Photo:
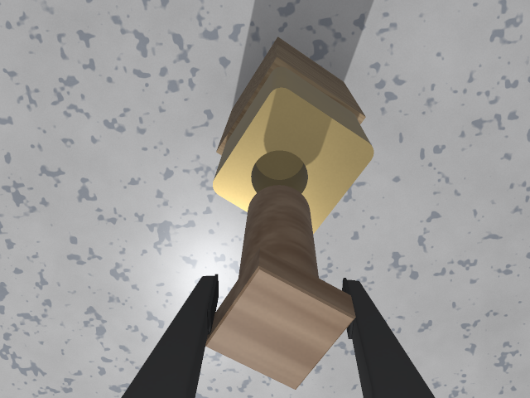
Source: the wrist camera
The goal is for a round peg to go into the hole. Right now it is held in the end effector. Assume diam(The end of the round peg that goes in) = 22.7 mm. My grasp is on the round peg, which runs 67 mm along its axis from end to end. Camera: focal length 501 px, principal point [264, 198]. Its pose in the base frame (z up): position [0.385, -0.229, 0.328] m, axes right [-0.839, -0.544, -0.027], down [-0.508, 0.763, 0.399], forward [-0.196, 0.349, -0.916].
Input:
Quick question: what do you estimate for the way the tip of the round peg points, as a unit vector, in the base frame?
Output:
[0.00, 0.00, -1.00]

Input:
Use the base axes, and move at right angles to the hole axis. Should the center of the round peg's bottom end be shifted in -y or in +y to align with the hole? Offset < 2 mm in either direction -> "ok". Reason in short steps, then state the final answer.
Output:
Move right ≈ 0.2 mm, along [-0.83, -0.55, 0.00]
Move away from the camera ≈ -4.8 mm, along [-0.55, 0.83, 0.00]
y: 0.2 × -0.55 + -4.8 × 0.83 = -4.1 mm
Answer: -y

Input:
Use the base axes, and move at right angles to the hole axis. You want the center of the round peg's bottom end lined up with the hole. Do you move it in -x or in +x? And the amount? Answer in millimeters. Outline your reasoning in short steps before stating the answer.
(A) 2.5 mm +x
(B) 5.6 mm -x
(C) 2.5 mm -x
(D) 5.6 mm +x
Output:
Move right ≈ 0.2 mm, along [-0.83, -0.55, 0.00]
Move away from the camera ≈ -4.8 mm, along [-0.55, 0.83, 0.00]
x: 0.2 × -0.83 + -4.8 × -0.55 = 2.5 mm
Answer: A

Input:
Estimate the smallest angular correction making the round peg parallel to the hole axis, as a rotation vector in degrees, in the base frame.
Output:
[0, 0, 0]

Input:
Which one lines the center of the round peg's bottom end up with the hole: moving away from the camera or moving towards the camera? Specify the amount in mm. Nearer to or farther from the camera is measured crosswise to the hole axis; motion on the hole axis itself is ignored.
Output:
towards, 4.8 mm

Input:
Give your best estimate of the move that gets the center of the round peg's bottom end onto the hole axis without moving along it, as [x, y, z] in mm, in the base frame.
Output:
[2.5, -4.1, 0.0]

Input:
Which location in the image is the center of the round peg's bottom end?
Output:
[278, 214]

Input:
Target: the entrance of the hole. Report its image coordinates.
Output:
[279, 177]

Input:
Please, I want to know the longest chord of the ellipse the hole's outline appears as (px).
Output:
57 px

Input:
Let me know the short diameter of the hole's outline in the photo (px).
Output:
53 px

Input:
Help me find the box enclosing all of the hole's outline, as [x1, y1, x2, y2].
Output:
[251, 150, 307, 203]

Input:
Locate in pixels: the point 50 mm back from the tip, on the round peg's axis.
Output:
[278, 293]

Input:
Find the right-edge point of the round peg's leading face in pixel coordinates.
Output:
[310, 214]

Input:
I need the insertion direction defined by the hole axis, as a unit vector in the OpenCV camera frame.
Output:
[0.03, -0.40, 0.92]

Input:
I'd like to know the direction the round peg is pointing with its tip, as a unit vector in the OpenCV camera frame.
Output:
[0.03, -0.40, 0.92]

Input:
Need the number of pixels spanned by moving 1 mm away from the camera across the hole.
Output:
2.3

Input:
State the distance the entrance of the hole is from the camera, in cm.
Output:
20.2 cm

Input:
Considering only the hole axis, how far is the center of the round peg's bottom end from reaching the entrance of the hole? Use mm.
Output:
24.2 mm

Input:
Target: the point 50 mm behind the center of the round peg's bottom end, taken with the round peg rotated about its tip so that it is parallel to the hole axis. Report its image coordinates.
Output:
[278, 293]

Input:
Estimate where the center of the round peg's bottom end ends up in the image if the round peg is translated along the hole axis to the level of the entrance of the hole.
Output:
[279, 188]

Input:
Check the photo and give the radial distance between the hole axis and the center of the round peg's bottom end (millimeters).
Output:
4.8 mm
